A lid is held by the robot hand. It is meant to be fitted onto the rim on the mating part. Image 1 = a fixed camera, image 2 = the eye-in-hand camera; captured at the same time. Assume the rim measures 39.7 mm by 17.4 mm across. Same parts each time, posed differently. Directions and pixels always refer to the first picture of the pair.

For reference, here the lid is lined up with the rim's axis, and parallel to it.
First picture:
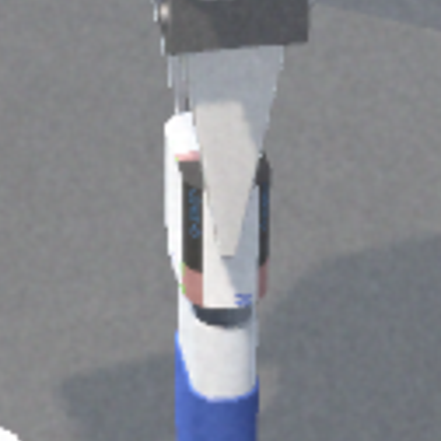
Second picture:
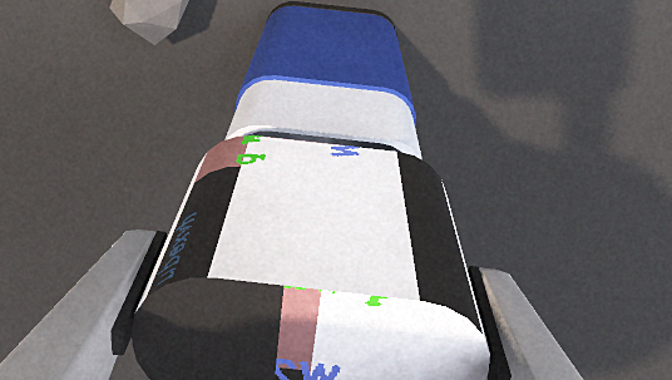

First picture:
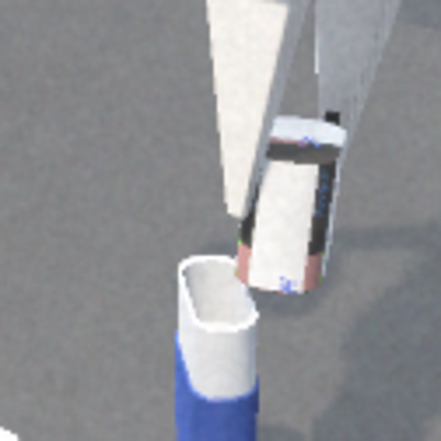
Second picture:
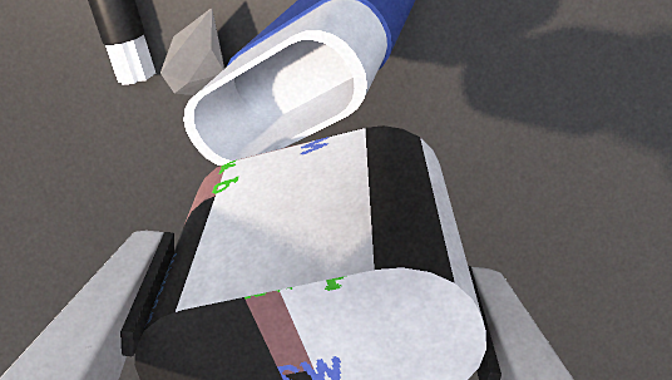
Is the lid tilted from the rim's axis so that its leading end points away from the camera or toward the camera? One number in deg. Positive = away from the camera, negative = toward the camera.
-12

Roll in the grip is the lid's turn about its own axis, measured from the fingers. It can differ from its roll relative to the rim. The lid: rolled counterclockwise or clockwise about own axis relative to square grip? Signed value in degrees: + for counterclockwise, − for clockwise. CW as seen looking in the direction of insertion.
23

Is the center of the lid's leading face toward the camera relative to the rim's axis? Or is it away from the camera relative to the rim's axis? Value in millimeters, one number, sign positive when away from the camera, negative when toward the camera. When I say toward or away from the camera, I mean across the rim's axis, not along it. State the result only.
4

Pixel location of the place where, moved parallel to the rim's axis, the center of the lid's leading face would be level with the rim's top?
(281, 284)

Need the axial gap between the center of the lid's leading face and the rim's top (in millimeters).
6 mm

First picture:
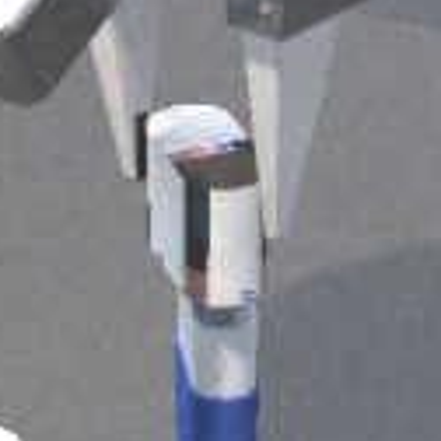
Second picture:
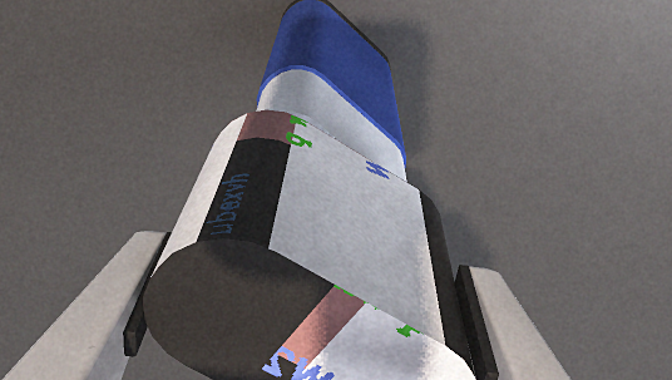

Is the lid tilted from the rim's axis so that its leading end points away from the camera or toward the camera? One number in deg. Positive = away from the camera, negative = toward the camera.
2

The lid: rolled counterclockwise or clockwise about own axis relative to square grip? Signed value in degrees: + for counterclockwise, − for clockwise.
-27

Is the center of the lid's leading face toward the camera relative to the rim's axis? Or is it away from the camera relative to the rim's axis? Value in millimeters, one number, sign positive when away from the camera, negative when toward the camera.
-5

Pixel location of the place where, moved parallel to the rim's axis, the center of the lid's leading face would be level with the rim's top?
(206, 301)

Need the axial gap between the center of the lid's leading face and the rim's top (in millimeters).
12 mm

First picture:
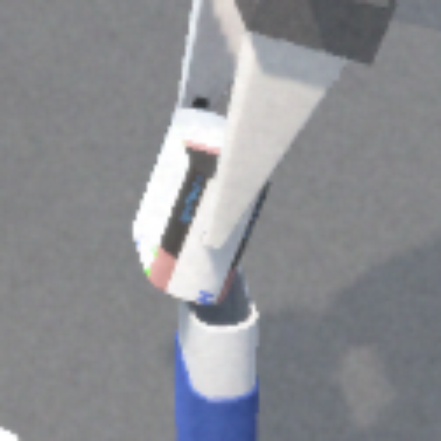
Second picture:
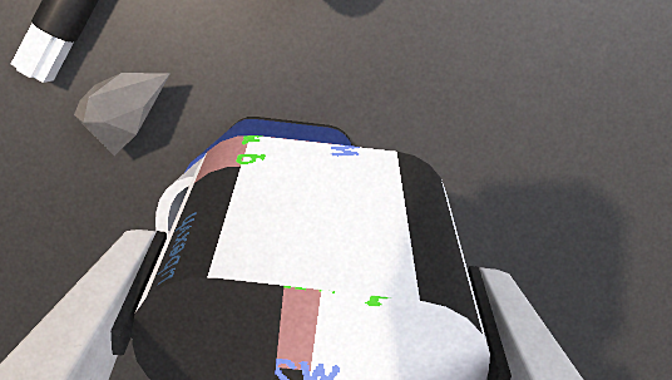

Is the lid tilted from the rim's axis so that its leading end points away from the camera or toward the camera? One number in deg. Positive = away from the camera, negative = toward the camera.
-5

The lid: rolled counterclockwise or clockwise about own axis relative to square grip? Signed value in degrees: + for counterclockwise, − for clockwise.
0

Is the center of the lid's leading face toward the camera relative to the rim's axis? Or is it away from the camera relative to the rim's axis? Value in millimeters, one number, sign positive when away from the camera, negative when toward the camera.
9

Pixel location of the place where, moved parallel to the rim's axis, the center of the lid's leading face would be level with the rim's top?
(178, 275)

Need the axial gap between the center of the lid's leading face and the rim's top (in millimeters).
4 mm

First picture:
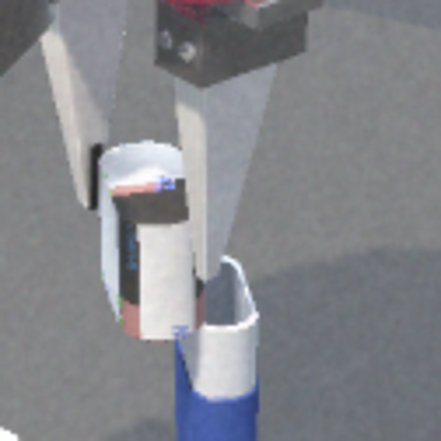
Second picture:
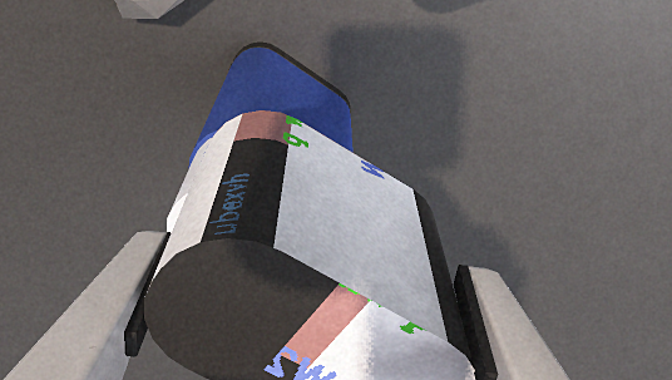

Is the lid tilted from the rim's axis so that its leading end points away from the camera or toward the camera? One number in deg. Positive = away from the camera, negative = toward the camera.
0

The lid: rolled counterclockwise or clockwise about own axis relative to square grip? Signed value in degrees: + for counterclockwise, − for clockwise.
-28

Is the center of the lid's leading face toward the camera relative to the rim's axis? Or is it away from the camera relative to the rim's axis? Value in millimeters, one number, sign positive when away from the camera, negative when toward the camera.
-2

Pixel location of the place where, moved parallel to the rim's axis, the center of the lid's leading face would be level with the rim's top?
(152, 297)

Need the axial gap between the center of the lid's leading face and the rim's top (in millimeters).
0 mm
